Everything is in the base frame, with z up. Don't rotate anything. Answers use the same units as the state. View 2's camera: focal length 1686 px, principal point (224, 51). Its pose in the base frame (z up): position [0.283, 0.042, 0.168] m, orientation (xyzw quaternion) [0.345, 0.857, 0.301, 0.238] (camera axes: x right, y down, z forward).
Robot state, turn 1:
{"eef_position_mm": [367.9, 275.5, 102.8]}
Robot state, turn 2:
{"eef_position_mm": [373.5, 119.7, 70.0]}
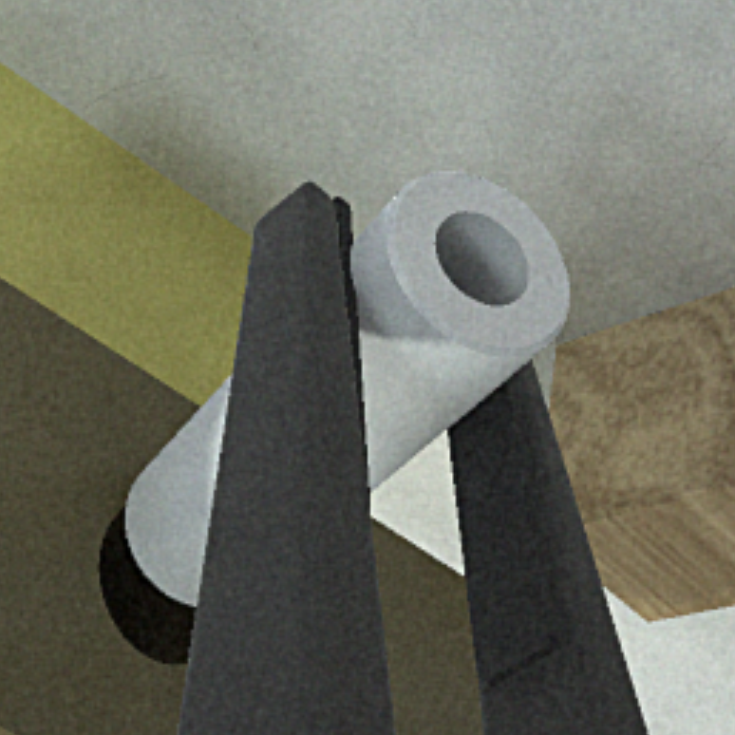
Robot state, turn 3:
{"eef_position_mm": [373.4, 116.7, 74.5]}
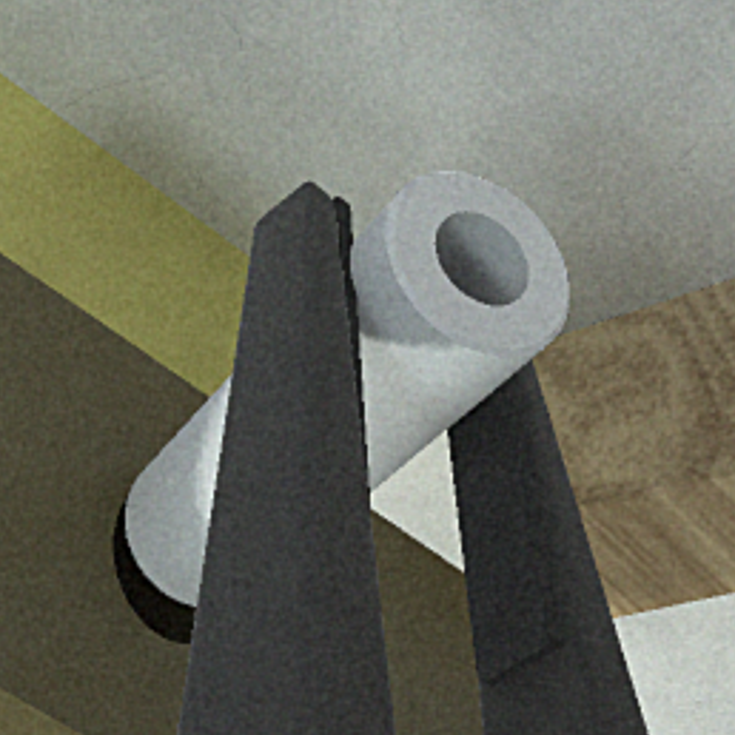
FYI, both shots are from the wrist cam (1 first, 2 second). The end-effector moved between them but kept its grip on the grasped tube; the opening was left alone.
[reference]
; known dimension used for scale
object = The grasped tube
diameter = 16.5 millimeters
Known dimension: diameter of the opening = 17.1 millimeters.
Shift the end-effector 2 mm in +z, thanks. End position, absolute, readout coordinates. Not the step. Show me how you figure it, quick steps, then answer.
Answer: Now at [373.4, 116.7, 74.5]
Move by [0.0, 0.0, 2.0]
x: 373.4 + 0.0 = 373.4
y: 116.7 + 0.0 = 116.7
z: 74.5 + 2.0 = 76.5
Answer: [373.4, 116.7, 76.5]
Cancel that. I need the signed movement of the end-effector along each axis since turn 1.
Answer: [5.5, -158.8, -28.3]
